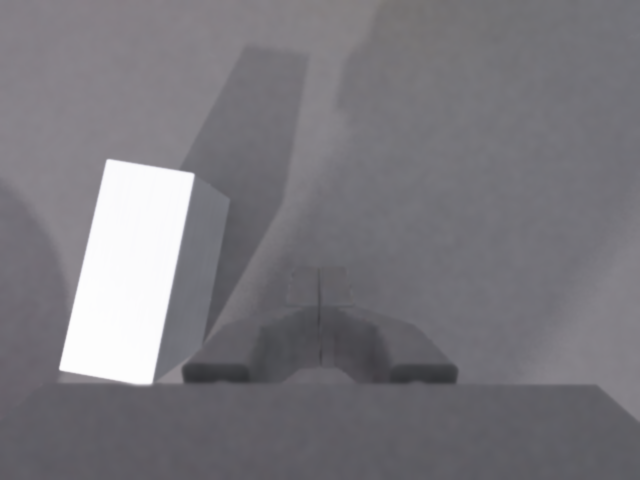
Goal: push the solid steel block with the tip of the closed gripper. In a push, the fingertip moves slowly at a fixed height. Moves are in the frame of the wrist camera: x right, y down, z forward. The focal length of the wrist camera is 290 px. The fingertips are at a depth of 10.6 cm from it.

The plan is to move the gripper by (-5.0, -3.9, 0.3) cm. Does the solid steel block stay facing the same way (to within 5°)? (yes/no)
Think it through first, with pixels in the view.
The push goes from (320, 294) to (187, 189).
In the view, it goes mostly left.
The center of mass is at (161, 267). Projected to the push's height, it's at (166, 267).
The push's line passes above the center of mass.
Pushing left, above the center of mass, turns it counterclockwise.
Answer: no

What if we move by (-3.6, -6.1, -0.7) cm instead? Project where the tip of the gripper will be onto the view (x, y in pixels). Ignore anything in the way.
(214, 120)

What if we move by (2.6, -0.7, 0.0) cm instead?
(390, 274)

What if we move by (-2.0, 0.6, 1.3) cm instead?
(271, 301)

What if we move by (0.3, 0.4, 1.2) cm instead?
(328, 298)
